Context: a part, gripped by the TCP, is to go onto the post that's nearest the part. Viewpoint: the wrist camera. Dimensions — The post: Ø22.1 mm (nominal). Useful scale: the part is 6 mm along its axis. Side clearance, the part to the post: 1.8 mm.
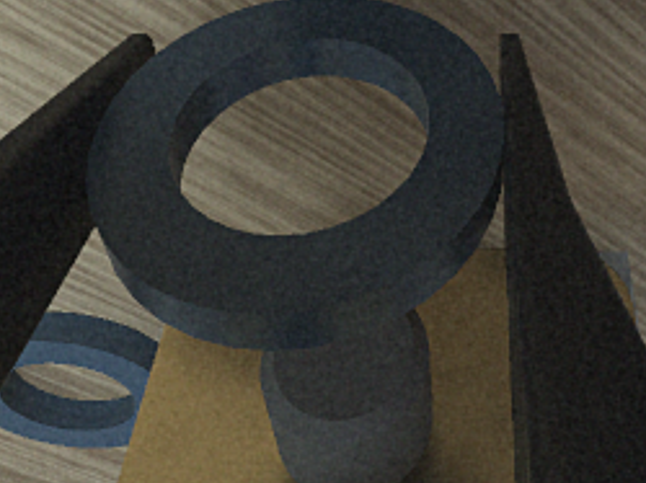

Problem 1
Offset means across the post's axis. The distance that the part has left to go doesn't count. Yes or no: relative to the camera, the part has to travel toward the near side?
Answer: No
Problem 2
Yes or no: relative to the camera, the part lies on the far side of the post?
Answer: No
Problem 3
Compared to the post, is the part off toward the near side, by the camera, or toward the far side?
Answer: Toward the near side, 1 mm.
